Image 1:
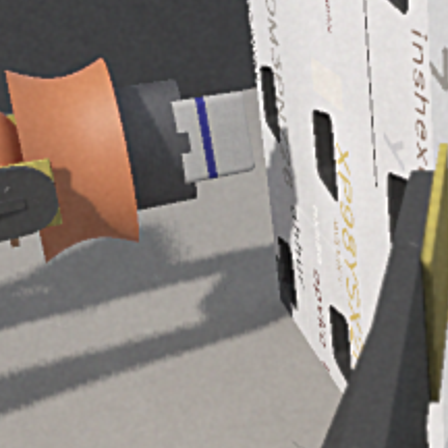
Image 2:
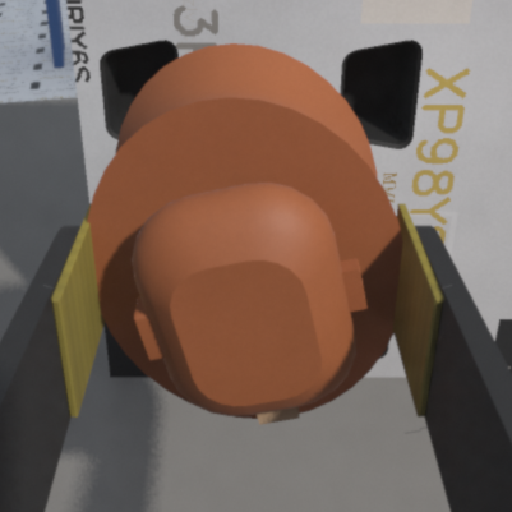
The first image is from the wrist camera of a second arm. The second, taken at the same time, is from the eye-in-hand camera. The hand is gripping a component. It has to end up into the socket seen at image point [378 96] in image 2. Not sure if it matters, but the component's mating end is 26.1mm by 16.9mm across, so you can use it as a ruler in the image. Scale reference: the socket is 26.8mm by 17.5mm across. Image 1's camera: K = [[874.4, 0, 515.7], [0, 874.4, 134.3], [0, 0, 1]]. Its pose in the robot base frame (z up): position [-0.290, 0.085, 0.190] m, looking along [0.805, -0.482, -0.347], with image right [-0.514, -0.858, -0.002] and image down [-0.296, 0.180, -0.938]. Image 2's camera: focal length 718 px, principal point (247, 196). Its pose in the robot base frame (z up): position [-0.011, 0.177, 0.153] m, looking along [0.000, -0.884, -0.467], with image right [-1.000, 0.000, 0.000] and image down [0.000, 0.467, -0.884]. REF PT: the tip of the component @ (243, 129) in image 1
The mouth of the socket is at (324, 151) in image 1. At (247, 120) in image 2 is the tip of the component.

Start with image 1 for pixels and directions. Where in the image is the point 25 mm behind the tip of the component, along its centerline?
(163, 143)
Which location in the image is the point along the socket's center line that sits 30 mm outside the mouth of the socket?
(225, 170)
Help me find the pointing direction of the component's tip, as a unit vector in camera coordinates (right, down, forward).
[0.86, -0.18, 0.48]
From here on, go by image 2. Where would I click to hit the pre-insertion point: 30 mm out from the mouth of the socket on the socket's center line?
(401, 145)
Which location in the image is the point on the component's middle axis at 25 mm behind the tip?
(247, 167)
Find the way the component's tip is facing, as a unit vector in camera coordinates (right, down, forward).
[0.00, -0.47, 0.88]
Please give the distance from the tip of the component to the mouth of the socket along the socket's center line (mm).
16
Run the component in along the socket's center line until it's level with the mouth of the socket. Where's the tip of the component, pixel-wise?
(247, 96)
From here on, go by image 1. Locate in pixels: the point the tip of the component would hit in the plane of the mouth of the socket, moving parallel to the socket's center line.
(292, 120)
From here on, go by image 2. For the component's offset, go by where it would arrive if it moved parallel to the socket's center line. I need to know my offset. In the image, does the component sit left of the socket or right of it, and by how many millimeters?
Left of it, 32 mm
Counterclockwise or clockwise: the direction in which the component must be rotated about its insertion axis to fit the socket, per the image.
clockwise
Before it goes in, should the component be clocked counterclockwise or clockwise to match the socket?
clockwise
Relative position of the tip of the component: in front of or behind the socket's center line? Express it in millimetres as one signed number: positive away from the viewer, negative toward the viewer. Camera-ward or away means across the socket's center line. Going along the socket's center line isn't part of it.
-9
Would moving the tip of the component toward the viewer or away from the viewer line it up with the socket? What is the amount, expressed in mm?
9 mm away
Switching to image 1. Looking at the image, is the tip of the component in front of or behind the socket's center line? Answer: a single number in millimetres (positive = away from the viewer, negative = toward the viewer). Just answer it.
+31
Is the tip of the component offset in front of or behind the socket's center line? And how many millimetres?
31 mm behind
